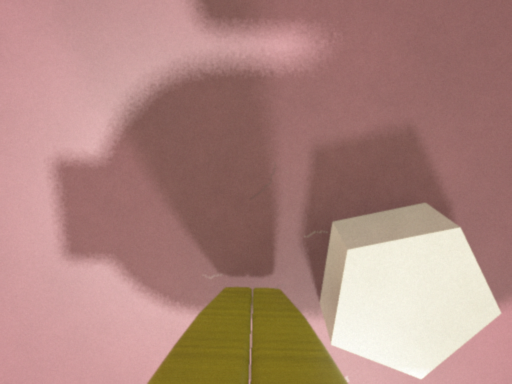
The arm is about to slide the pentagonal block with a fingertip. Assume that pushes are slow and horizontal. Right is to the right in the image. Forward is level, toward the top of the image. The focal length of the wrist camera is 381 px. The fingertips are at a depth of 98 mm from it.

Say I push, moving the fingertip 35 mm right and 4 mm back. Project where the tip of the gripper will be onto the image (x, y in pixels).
[388, 309]

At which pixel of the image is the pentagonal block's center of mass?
[398, 285]

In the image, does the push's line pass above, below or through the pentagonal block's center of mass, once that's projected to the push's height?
Below it

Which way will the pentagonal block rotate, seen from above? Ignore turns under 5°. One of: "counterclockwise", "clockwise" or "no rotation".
counterclockwise
